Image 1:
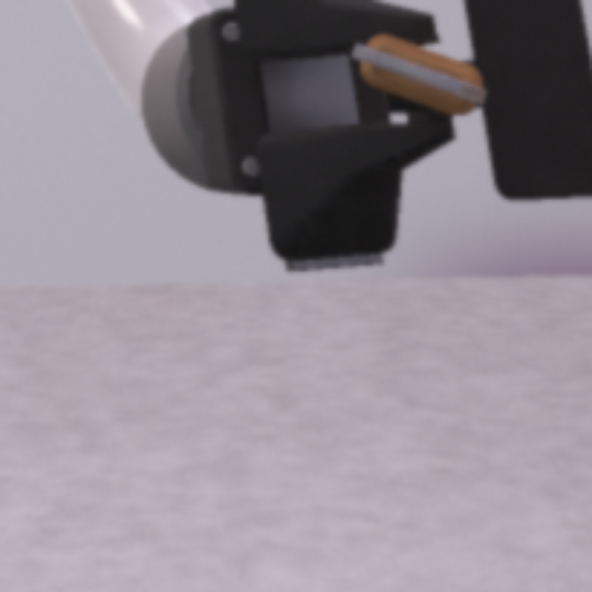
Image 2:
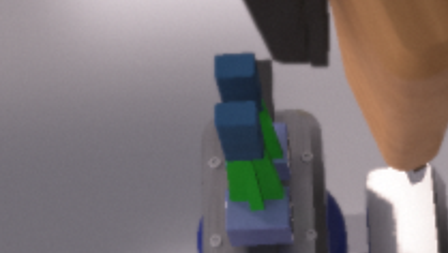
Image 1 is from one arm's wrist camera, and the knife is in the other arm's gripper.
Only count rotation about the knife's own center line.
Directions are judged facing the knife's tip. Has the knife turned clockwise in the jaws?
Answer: yes
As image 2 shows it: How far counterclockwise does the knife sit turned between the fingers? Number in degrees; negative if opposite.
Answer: 26
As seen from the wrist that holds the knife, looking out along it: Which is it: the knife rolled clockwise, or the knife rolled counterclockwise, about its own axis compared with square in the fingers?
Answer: counterclockwise
